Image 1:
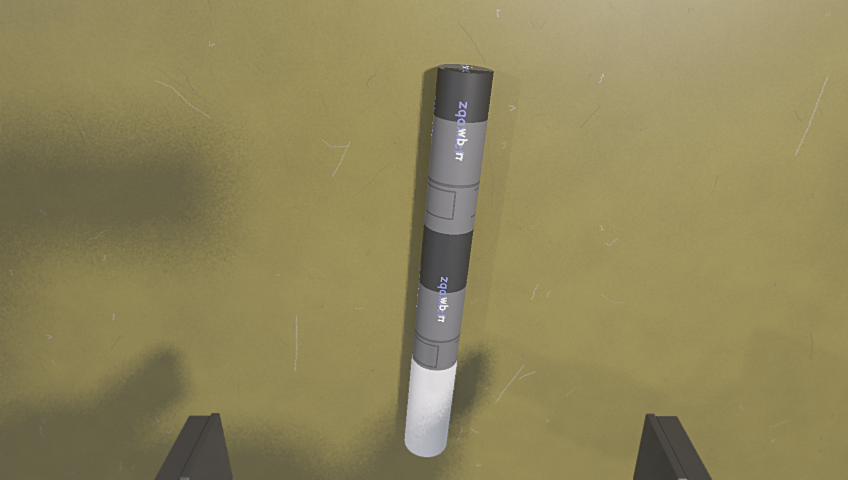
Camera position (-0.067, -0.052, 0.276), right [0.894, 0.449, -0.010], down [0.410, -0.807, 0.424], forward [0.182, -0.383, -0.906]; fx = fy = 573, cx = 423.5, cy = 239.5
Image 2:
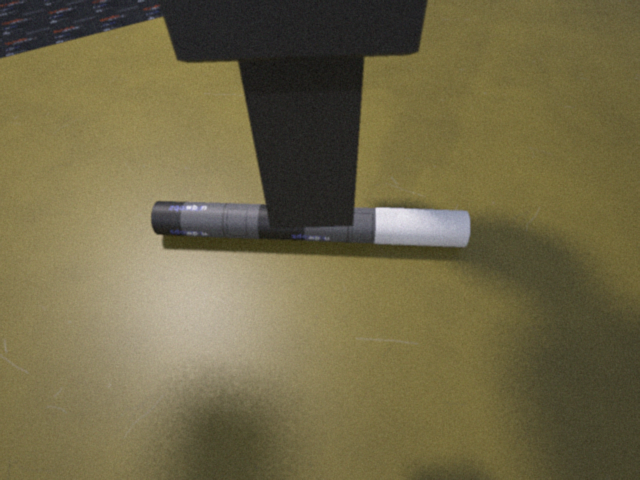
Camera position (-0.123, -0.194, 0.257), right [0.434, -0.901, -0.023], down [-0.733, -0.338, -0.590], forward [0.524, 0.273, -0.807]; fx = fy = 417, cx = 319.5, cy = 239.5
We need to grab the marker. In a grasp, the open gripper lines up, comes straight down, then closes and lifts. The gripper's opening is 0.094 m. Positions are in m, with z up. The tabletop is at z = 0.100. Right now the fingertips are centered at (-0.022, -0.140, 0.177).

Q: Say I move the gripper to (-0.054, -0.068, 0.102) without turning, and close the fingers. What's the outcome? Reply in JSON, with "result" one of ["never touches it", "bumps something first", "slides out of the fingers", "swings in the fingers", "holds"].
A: {"result": "holds"}

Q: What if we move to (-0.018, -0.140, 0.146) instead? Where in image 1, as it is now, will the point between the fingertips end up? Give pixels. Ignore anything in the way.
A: (443, 366)

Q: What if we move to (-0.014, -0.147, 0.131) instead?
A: (442, 358)

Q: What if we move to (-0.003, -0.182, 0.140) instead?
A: (424, 469)

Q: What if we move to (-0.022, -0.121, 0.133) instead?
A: (461, 284)

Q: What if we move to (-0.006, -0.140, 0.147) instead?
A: (482, 384)
